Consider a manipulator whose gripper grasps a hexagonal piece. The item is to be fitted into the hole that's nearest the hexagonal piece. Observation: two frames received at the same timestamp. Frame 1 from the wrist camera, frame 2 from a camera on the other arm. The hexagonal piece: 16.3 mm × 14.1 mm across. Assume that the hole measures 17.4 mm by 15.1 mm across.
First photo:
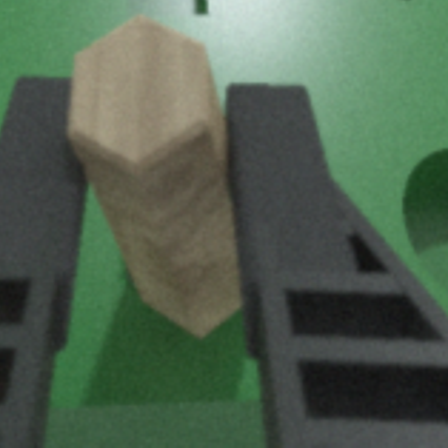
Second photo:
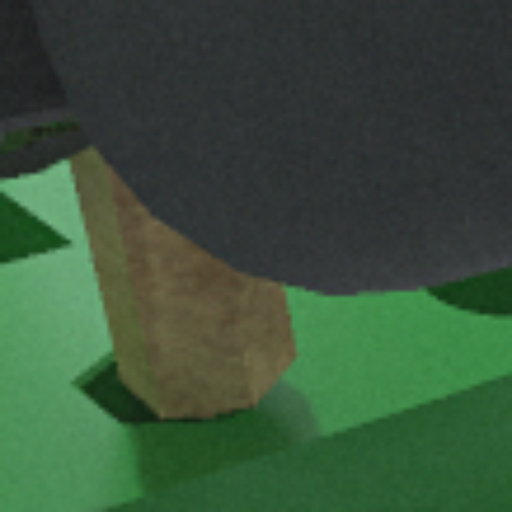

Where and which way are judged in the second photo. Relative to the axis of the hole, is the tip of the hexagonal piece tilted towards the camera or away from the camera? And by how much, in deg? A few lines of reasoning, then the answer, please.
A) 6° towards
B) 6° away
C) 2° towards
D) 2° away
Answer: Tip at (210, 374)
10 mm back along its center line: (191, 283)
If it were straight, that would be at (207, 276)
The difference has a component of 5.0 px towards the camera
At about 4.86 px/mm, that's 5.0 / 4.86 = 1.0 mm
Its back end leans asin(1.0 / 10) = 6° that way, so its tip points away from the camera
Answer: B
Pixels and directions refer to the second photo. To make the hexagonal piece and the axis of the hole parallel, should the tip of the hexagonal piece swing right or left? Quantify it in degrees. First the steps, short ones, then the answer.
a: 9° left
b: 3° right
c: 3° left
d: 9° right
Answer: Tip at (210, 374)
10 mm back along its center line: (191, 283)
If it were straight, that would be at (207, 276)
The difference has a component of 16.7 px left
At about 11.23 px/mm, that's 16.7 / 11.23 = 1.5 mm
Its back end leans asin(1.5 / 10) = 9° that way, so its tip points right
Answer: a
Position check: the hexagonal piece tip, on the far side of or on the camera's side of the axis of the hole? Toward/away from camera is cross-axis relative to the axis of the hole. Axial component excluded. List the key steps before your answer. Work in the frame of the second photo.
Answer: The second photo: tip at (210, 374), hole at (173, 379)
The first photo: tip at (198, 260), hole at (180, 235)
Let g be the gap along the axis, d the offset away from the second photo's camera, and s the offset to the right in the second photo
s ≈ 3.4 mm
In the second photo it looks 0.3 mm out along the axis: 0.88 g + 0.47 d = 0.3
In the first photo it looks -2.4 mm out along the axis: 0.38 g + 0.85 d - 0.36 s = -2.4
Solving: g = 1.4 mm, d = -2.0 mm
Answer: Camera's side
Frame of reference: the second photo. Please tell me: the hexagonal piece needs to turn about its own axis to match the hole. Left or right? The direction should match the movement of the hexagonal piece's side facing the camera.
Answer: Right
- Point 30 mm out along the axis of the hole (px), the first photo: (186, 112)
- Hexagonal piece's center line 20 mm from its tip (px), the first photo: (173, 187)
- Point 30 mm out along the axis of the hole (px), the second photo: (161, 75)
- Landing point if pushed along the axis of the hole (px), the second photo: (211, 388)
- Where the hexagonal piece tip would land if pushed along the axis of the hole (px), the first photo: (198, 265)
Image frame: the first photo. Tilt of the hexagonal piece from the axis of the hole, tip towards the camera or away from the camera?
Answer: Away
